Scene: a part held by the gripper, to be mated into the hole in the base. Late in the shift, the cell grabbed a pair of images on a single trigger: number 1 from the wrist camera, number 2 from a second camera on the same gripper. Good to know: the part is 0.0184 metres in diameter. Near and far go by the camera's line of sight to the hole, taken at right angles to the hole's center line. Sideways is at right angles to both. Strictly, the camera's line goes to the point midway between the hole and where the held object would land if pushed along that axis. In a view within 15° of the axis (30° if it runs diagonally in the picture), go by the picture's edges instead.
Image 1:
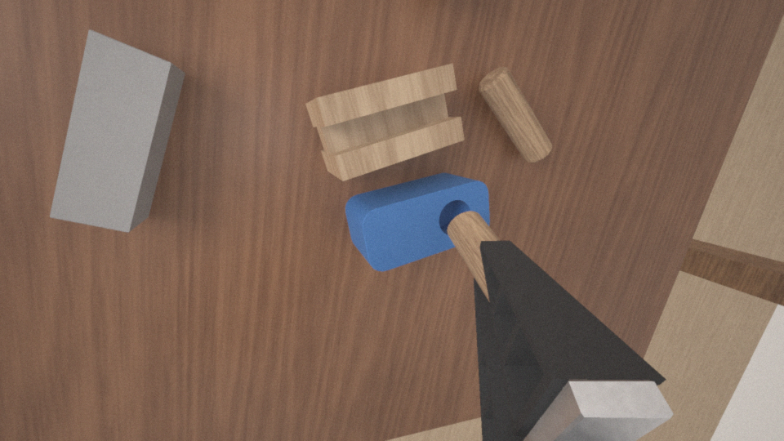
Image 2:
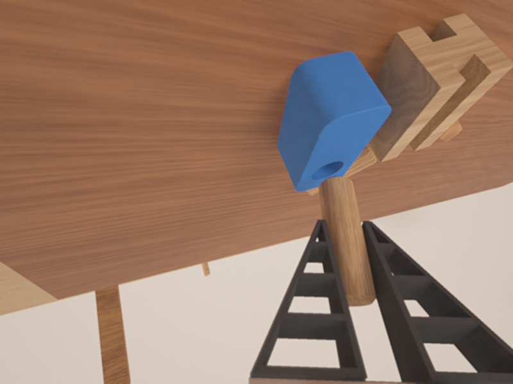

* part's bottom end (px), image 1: [463, 223]
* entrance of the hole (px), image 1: [455, 218]
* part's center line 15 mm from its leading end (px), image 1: [477, 244]
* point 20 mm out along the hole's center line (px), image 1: [479, 229]
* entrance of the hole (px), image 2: [327, 171]
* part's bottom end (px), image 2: [335, 183]
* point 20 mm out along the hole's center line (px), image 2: [342, 201]
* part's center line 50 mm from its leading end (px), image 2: [349, 274]
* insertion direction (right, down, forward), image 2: [-0.32, -0.87, 0.37]
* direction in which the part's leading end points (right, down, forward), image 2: [0.03, -0.84, 0.54]
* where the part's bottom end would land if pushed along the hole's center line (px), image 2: [328, 169]
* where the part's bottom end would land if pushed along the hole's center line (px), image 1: [452, 218]

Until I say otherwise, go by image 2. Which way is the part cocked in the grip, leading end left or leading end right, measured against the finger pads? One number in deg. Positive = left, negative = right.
0

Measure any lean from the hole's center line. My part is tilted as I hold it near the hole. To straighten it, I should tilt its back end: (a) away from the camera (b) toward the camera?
a

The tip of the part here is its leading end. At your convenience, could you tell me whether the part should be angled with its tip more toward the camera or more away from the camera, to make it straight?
Toward

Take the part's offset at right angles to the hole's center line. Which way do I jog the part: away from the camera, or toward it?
away

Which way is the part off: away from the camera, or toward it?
toward

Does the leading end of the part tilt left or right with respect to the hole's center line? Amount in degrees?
right, 14°

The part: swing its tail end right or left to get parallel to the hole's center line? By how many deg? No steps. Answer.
right, 14°
